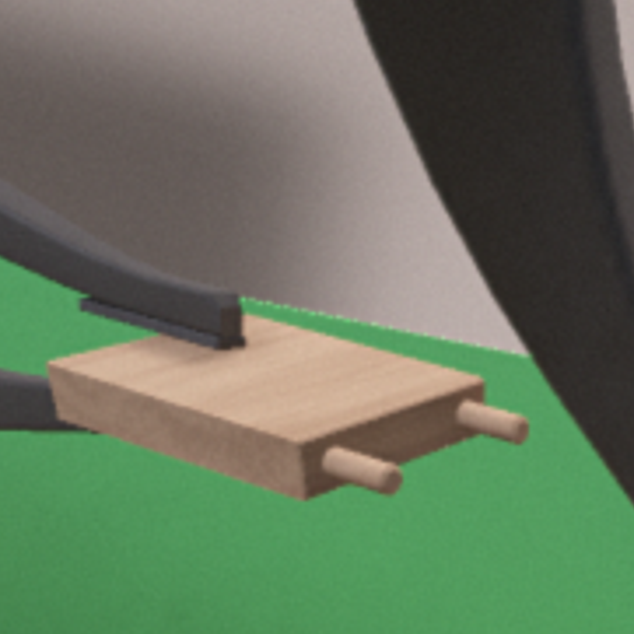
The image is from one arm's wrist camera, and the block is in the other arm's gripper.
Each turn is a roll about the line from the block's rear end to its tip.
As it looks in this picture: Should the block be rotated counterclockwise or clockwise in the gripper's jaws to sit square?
clockwise
